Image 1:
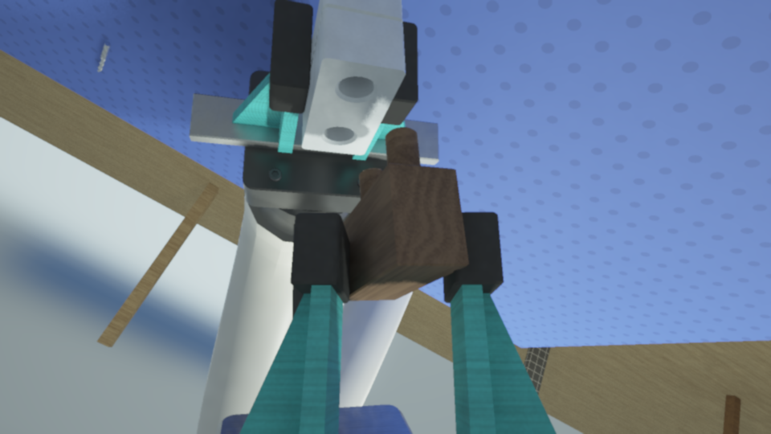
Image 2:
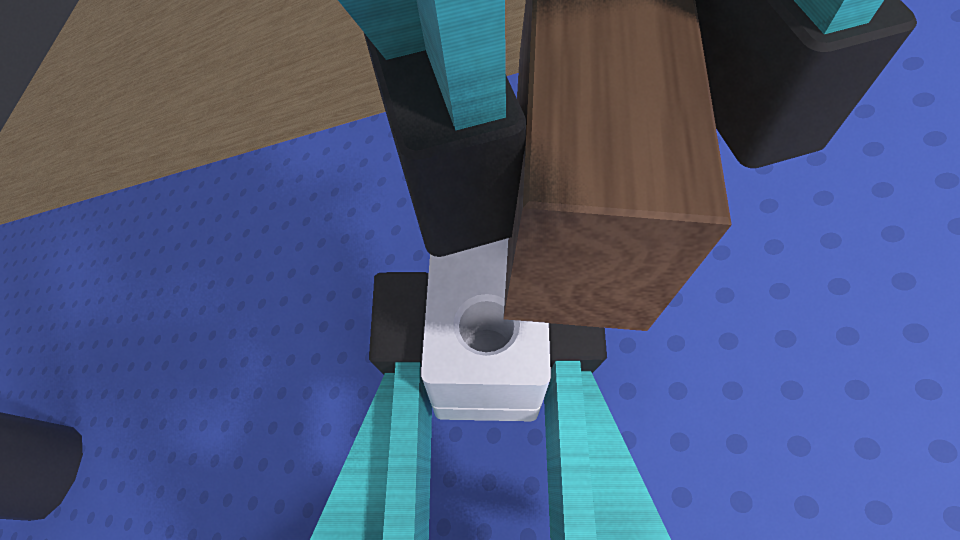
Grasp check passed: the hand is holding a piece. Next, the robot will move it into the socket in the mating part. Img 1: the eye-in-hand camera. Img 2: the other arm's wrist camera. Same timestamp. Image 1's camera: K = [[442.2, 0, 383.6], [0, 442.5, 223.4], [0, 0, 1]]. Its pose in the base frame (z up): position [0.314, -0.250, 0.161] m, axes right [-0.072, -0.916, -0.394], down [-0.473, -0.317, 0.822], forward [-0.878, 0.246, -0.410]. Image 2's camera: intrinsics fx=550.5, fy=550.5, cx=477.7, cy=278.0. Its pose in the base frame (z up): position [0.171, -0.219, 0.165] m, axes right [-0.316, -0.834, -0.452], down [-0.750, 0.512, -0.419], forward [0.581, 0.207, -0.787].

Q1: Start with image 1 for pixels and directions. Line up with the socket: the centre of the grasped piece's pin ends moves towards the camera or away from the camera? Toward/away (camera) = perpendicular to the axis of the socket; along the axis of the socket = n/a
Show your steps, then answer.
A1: Image 1: leading end at [385, 155], socket at [347, 115]
Image 2: leading end at [557, 229], socket at [487, 261]
Let g be the gap along the axis, d the offset away from image 1's camera, and s the offset to the right in image 1
s ≈ 10.0 mm
In image 1 it looks 10.1 mm out along the axis: 0.84 g + 0.54 d - 0.03 s = 10.1
In image 2 it looks 4.7 mm out along the axis: 0.49 g - 0.85 d + 0.21 s = 4.7
Solving: g = 10.5 mm, d = 3.0 mm
Final answer: Towards
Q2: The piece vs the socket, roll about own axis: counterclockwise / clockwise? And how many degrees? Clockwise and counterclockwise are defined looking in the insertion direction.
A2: 3 degrees clockwise
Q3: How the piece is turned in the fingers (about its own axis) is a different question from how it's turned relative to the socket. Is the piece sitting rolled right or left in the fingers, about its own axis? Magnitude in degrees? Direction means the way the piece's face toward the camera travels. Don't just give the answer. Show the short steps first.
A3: Across its leading end, its midline runs from [372, 154] to [398, 156]
Square in the fingers, that would run from [371, 156] to [399, 154]
So it's rolled about 21° right
Final answer: 21 degrees right
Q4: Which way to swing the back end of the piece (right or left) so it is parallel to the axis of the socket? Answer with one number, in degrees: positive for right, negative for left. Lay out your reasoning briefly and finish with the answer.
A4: Leading end at [385, 155]
30 mm back along its center line: [394, 266]
If it were straight, that would be at [389, 266]
The difference has a component of 5.3 px right
At about 4.12 px/mm, that's 5.3 / 4.12 = 1.3 mm
Its back end leans asin(1.3 / 30) = 2° that way, so its leading end points left
Final answer: -2
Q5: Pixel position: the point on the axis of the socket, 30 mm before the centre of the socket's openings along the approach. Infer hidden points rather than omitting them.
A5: [347, 222]
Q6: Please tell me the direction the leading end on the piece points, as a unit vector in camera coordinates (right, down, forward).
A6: [-0.07, -0.95, 0.31]
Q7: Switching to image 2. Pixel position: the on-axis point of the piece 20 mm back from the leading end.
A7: [584, 136]
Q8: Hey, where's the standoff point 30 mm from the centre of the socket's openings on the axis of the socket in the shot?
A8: [487, 136]
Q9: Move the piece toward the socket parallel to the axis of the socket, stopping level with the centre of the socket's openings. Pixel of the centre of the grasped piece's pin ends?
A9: [550, 264]
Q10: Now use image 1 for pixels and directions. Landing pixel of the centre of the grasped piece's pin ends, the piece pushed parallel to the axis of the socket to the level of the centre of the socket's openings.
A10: [384, 120]
